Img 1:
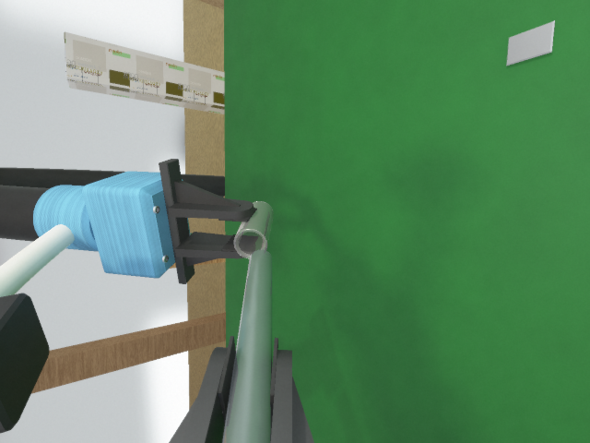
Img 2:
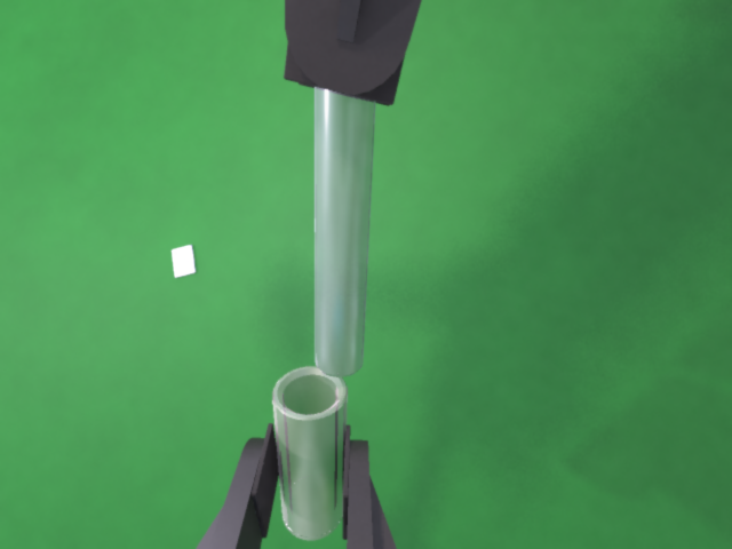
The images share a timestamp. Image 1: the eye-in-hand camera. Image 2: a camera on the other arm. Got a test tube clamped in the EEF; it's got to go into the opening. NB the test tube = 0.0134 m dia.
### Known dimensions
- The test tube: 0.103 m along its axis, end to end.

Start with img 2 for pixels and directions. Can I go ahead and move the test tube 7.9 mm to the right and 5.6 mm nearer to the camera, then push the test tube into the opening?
Not yet. That move goes the wrong way. Swing the test tube's back end 4 degrees nearer to the camera, pivoting on its leading end. Shift the test tube 7.9 mm to the left and 5.6 mm nearer to the camera. Then push it straight in.
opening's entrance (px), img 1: (250, 244)
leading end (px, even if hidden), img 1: (261, 258)
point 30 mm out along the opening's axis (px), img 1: (241, 273)
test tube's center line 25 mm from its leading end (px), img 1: (259, 284)
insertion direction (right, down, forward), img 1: [0.02, -0.38, 0.92]
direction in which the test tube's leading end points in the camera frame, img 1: [-0.05, -0.38, 0.92]
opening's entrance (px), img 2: (310, 389)
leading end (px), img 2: (339, 363)
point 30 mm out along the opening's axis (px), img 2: (307, 290)
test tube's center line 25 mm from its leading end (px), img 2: (341, 281)
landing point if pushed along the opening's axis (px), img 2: (339, 374)
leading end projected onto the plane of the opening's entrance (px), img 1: (261, 255)
